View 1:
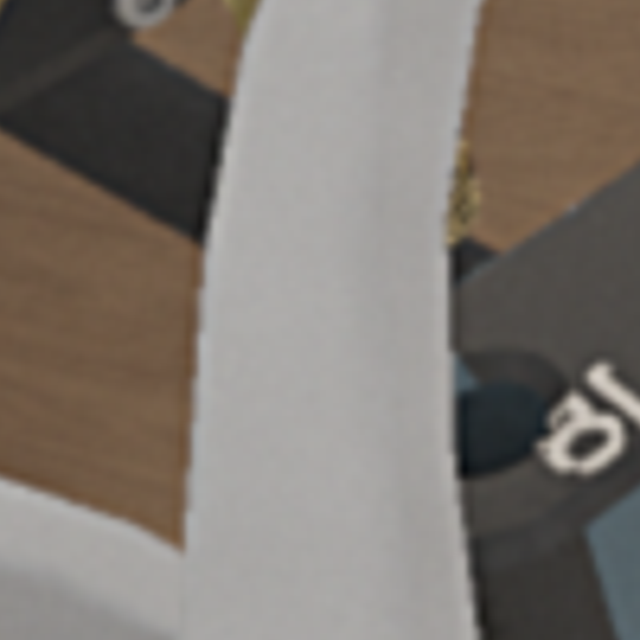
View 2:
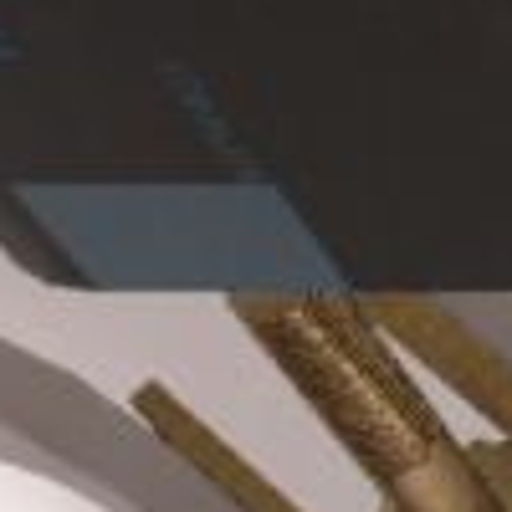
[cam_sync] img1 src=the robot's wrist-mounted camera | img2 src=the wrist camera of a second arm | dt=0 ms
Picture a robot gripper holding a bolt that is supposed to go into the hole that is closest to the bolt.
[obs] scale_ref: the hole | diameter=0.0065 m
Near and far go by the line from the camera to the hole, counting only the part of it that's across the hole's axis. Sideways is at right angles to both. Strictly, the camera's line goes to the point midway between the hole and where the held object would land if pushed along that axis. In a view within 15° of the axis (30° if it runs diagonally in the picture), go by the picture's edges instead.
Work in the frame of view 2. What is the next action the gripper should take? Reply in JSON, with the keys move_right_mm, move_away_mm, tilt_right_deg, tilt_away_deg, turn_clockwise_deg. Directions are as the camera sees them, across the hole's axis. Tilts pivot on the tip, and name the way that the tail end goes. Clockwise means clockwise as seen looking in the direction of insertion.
{"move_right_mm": 0.0, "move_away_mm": 0.0, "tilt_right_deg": 0, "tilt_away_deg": 0, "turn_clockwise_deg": 0}
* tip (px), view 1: (420, 216)
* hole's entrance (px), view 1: (482, 413)
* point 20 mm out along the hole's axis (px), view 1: (396, 139)
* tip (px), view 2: (273, 275)
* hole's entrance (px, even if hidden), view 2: (176, 148)
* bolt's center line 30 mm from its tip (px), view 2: (435, 489)
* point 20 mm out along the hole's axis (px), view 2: (305, 318)
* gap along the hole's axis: 14.7 mm
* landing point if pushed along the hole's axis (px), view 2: (176, 148)
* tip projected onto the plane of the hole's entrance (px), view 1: (482, 413)
